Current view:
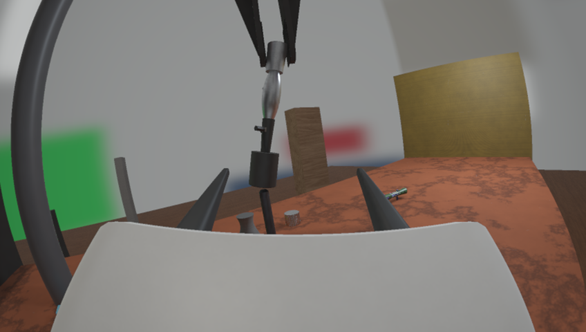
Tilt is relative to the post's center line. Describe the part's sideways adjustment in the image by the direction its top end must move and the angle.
Left, 14°
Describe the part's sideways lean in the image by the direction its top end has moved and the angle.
Right, 14°
